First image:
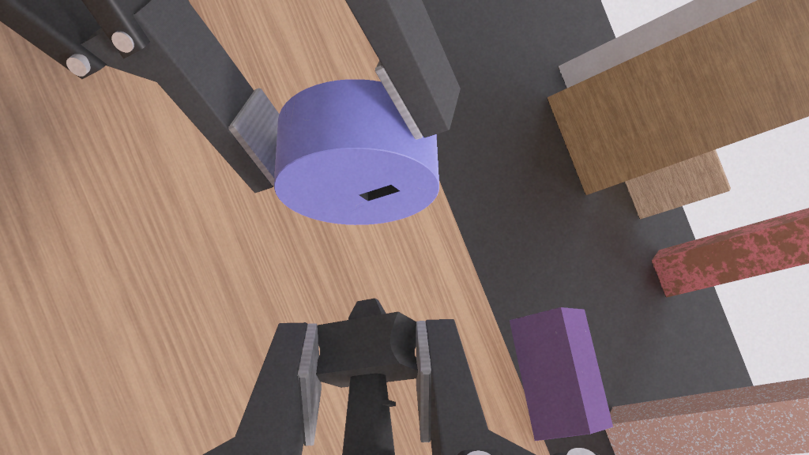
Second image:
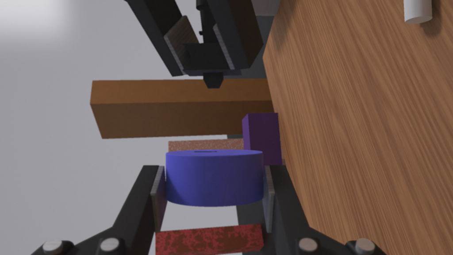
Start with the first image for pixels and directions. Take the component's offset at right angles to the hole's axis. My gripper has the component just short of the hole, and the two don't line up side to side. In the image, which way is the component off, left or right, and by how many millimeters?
Left, 2.9 mm

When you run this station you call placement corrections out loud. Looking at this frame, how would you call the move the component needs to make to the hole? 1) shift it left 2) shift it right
2

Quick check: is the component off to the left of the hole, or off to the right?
It's off to the left.

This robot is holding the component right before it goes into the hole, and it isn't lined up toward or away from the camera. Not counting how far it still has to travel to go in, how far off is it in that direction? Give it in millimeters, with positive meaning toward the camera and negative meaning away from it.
-2.0 mm
